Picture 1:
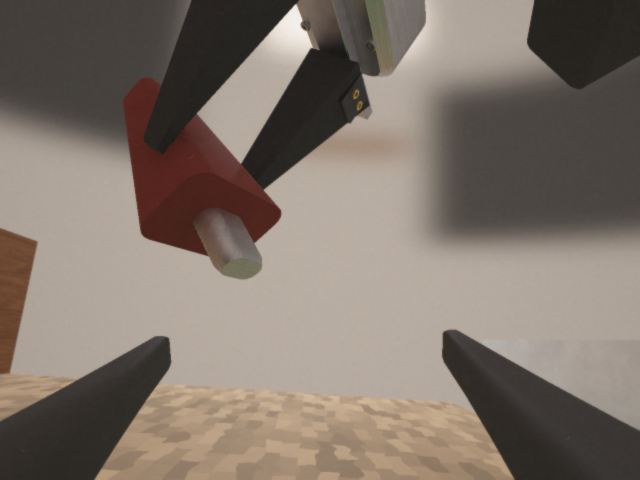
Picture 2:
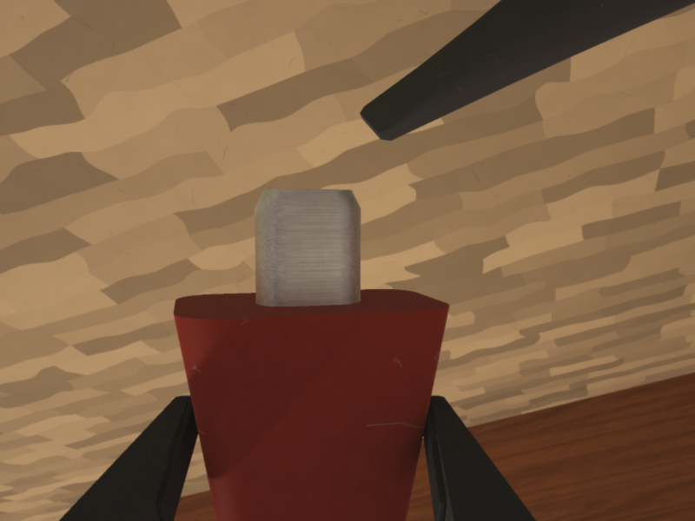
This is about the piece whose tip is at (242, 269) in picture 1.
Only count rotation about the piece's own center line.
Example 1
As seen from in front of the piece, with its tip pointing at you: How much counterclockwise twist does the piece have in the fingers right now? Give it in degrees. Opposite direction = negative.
14.1
